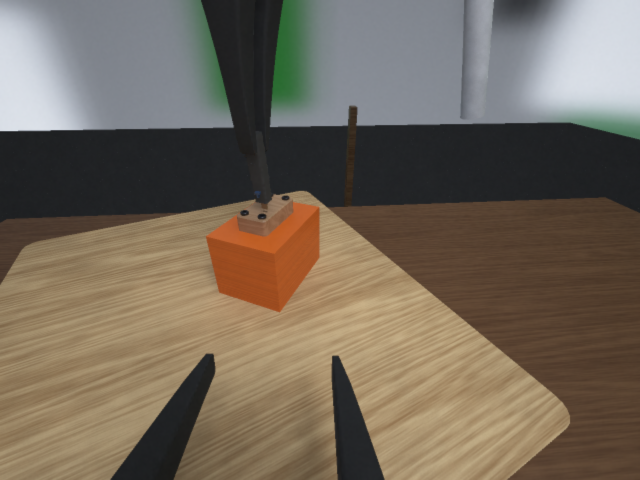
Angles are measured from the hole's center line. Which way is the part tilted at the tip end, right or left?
Right
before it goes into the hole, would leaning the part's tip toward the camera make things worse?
no
